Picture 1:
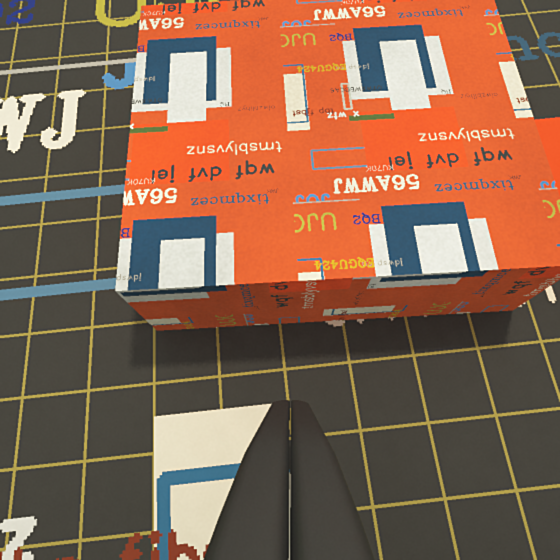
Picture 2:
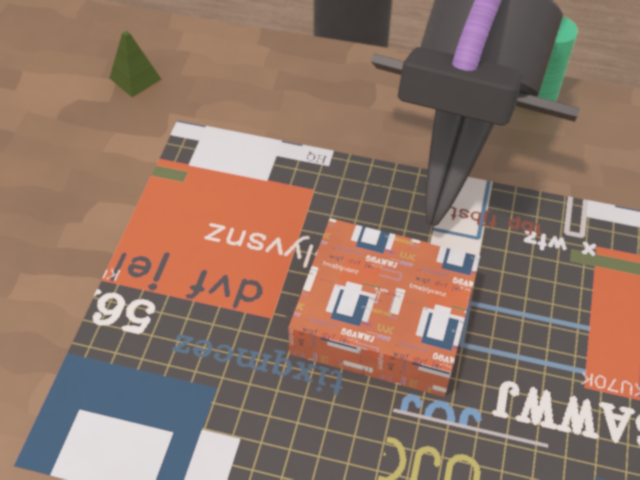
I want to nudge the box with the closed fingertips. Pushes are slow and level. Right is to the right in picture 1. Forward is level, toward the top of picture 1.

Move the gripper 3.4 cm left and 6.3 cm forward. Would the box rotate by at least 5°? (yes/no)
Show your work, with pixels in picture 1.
The push goes from [290, 409] to [162, 166].
In picture 1, it goes mostly up.
The center of mass is at [325, 156]. Projected to the push's height, it's at [325, 150].
The push's line passes left of the center of mass.
Pushing up, left of the center of mass, turns it clockwise.
Answer: yes

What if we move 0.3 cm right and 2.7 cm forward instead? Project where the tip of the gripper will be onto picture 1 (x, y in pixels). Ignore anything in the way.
[300, 288]

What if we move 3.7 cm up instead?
[290, 382]

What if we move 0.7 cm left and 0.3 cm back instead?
[258, 426]
